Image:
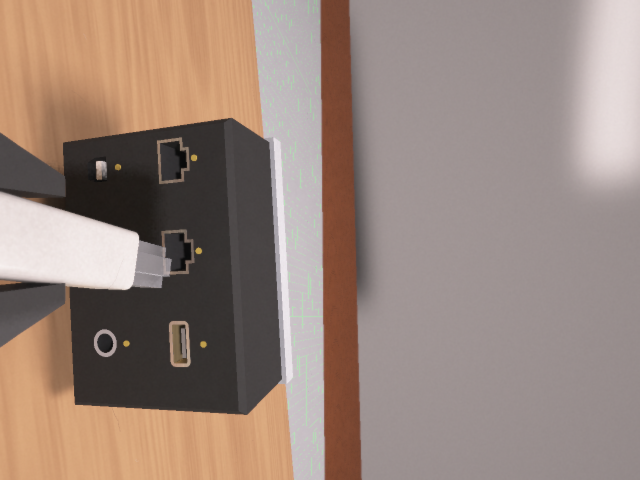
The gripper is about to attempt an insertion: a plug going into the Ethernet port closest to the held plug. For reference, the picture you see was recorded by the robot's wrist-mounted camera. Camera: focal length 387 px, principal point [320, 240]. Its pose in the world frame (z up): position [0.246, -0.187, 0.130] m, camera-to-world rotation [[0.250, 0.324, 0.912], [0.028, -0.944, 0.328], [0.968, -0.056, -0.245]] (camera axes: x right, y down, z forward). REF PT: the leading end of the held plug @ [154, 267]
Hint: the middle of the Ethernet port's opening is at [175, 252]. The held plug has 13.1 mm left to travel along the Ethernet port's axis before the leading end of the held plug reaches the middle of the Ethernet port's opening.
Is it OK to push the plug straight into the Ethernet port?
No. Tilt the plug's tail end 11° down in the image, pivoting on its tip. Roll it 3° counterclockwise, as seen from its tail end. Shift the plug 4.2 mm up in the image and 1.9 mm away from the camera. Then slide it straight in.
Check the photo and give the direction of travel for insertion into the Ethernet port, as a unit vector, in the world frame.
[0.95, 0.32, 0.00]
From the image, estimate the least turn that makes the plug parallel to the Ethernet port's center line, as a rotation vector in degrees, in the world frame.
[0, -1, 11]
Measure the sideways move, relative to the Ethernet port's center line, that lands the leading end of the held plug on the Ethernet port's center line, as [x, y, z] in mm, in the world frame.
[-1.4, 3.9, -2.0]
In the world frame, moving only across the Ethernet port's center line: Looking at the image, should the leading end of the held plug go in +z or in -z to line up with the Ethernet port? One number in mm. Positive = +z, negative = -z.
-2.0
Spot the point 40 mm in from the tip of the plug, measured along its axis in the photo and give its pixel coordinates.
[18, 242]
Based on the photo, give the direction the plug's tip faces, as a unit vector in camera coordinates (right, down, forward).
[0.24, 0.19, 0.95]
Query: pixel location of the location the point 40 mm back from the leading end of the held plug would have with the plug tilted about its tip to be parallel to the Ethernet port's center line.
[14, 282]
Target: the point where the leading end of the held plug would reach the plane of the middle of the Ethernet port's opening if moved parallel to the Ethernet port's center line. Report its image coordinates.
[181, 264]
